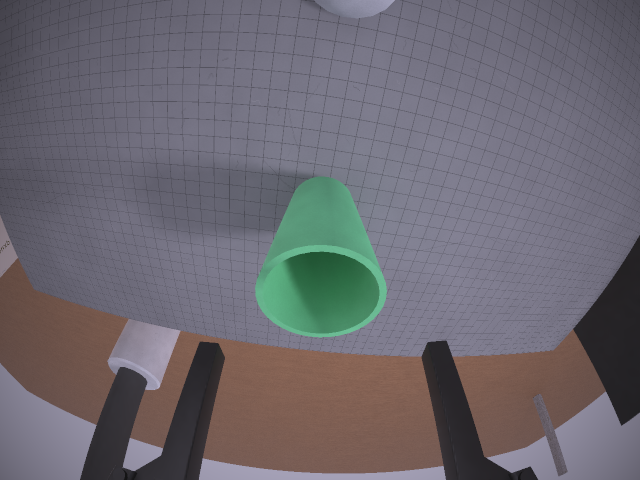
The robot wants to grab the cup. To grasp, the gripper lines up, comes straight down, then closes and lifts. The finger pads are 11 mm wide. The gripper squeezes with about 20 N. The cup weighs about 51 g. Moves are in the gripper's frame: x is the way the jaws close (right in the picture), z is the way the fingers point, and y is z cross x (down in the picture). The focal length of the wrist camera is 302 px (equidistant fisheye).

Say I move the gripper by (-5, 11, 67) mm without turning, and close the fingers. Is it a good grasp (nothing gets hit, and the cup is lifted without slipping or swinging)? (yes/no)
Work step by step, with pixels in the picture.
Open fingertips: (247, 261) and (382, 260)
Their height above the table: 65 mm
Way in: clear.
The fingers overlap it by 28 mm from their tips.
Width at the pads: 62 mm
Once gripped, the pads press on it head-on.
Weight: about 51 g
Center of mass: (321, 240), 2 mm horizontally from the middle of where it's gripped
The pads can hold that.
Answer: yes
